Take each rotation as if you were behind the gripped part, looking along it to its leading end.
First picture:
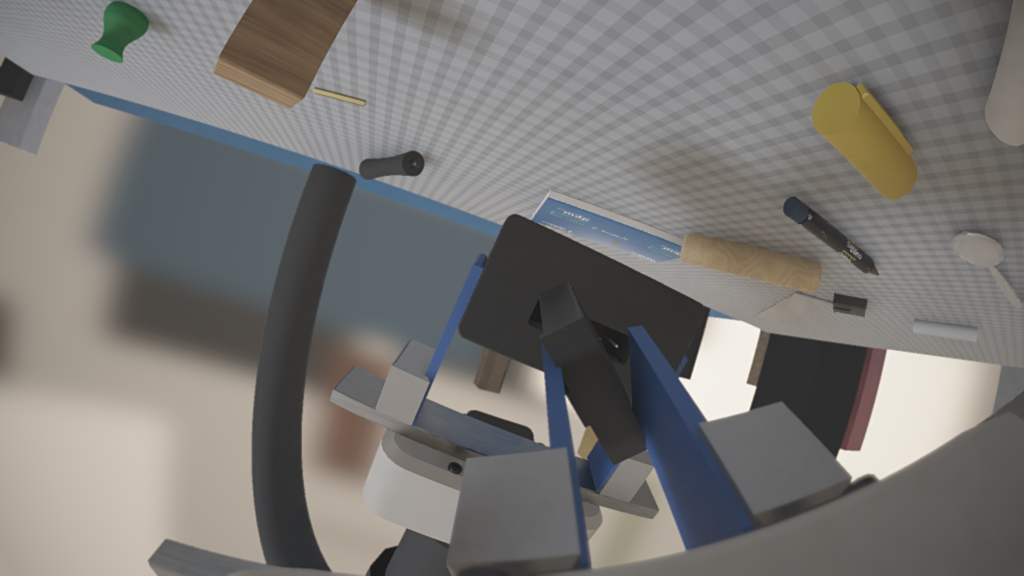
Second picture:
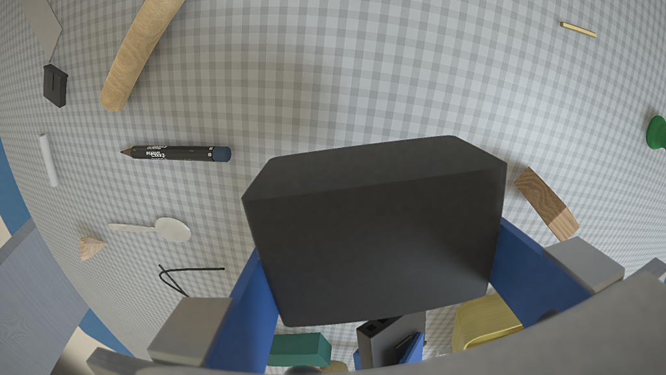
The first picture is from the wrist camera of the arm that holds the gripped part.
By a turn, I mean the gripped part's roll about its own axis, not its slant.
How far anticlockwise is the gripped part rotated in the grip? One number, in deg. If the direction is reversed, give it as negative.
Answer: 20.0
